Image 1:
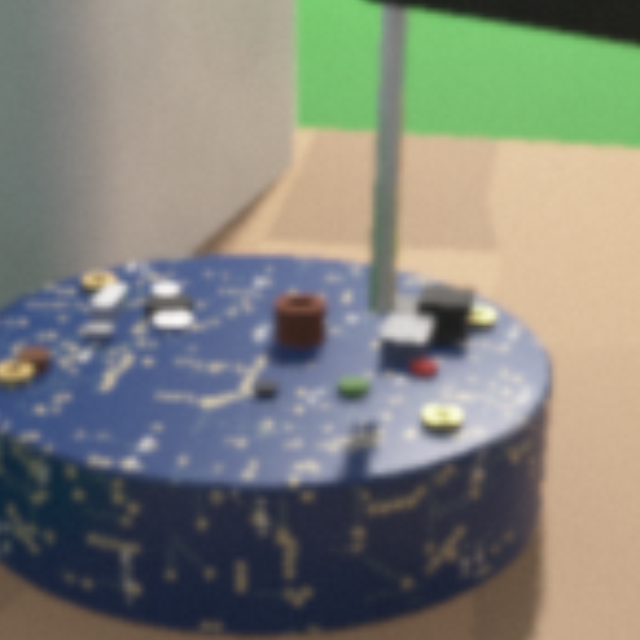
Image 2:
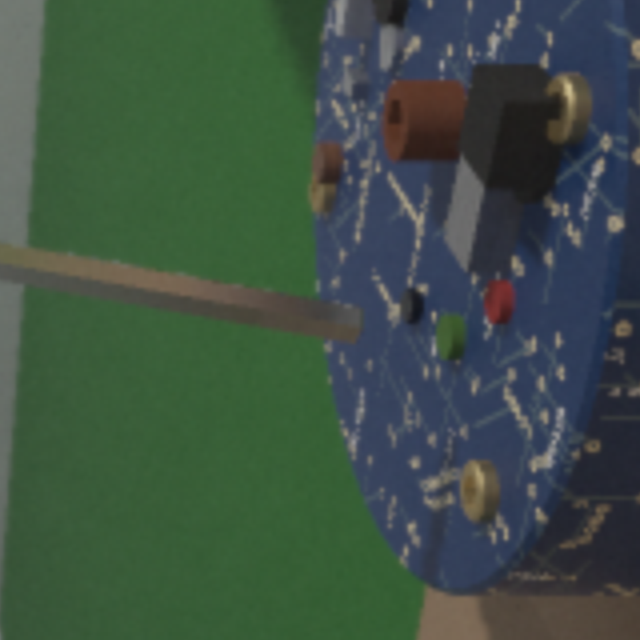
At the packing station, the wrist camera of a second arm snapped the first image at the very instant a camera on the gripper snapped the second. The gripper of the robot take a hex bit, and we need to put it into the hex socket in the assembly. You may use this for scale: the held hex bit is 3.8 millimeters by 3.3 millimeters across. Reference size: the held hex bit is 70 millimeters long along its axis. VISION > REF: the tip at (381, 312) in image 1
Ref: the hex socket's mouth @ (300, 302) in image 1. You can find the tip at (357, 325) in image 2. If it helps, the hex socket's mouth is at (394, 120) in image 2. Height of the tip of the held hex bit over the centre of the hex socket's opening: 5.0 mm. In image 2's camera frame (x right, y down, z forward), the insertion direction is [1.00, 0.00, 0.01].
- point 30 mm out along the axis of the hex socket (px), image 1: (303, 99)
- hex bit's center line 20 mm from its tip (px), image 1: (388, 163)
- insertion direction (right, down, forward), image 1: [0.00, 0.94, 0.35]
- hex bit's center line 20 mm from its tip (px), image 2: (145, 287)
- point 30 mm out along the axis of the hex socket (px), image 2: (76, 120)
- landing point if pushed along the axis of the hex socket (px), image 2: (412, 325)
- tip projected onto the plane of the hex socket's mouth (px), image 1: (379, 347)
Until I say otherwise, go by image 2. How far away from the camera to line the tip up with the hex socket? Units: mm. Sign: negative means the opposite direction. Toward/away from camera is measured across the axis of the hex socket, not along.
5.9
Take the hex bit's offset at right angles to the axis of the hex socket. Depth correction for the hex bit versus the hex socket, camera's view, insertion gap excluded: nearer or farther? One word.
farther
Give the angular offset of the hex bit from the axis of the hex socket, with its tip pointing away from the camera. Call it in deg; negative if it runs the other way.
4.5
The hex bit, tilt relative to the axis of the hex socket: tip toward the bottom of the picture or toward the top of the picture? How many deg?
10.1° down
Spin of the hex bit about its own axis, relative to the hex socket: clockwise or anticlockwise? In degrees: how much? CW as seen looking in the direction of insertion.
Can't tell exactly from this view: probably between 30.0° clockwise and 10.0° anticlockwise. A closer look or another angle would help.
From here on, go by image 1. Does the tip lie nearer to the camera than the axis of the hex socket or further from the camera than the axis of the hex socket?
nearer
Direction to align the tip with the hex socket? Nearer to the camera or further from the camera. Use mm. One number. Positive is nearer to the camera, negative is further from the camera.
-16.3
